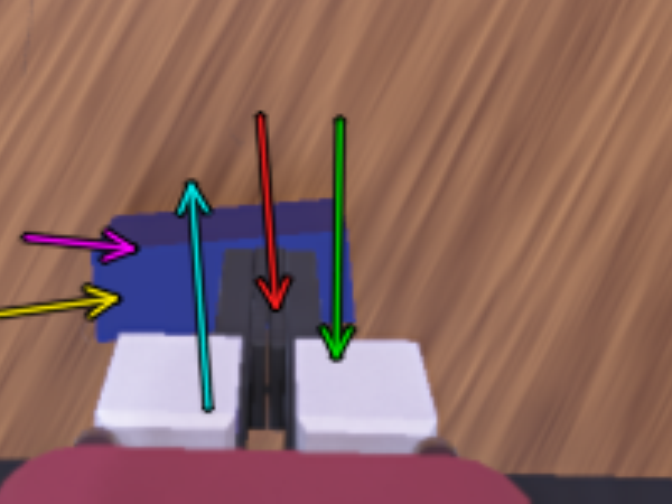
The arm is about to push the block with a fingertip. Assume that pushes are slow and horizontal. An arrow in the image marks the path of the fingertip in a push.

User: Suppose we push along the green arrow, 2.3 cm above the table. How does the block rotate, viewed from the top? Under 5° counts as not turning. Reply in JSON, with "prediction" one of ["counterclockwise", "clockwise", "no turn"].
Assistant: {"prediction": "clockwise"}

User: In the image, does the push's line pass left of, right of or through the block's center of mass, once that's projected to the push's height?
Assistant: Right of it

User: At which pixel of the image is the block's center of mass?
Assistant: (226, 265)

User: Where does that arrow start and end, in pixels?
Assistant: From (339, 120) to (336, 355)
